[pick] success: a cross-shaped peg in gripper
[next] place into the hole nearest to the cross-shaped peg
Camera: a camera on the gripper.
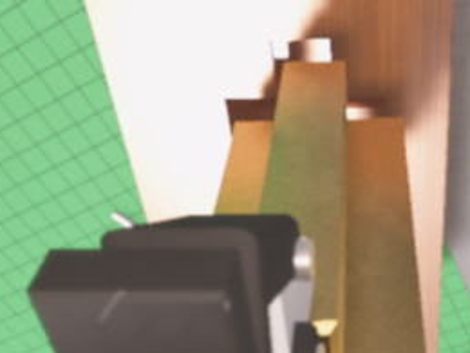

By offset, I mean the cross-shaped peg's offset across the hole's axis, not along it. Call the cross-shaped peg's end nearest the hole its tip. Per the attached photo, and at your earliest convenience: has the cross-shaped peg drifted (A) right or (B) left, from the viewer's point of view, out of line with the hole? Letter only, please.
A

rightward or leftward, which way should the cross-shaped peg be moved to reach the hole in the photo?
leftward

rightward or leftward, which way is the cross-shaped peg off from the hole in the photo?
rightward

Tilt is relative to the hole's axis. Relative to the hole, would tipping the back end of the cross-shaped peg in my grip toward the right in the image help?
No

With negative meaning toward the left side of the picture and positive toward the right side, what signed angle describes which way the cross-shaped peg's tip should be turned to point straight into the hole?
+3°

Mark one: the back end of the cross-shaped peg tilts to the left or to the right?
right

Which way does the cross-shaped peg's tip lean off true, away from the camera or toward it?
Away
